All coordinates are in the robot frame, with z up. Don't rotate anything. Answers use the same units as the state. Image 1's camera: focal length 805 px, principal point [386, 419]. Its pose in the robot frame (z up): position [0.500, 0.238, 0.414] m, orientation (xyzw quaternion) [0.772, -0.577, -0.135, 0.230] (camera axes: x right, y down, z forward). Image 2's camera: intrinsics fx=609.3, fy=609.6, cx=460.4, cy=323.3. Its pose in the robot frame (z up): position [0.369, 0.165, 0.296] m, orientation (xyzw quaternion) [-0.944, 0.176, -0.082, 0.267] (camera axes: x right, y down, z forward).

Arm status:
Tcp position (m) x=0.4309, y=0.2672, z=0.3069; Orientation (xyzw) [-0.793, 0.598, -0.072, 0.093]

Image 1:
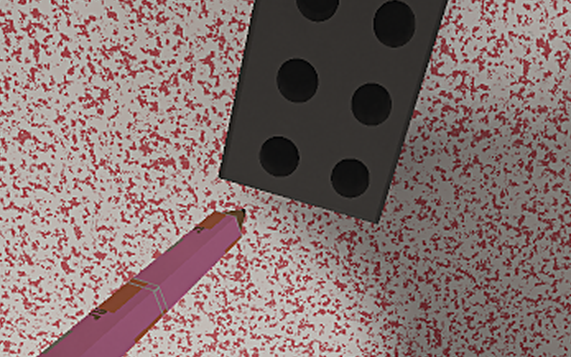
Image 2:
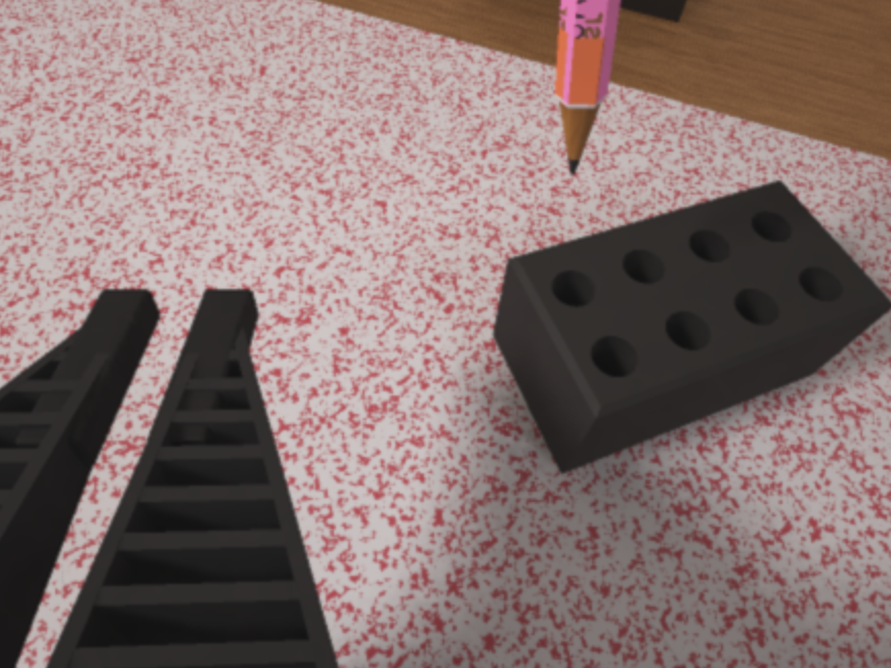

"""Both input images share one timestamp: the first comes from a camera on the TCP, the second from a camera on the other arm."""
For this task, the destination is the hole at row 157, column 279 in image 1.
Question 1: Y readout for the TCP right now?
0.2672
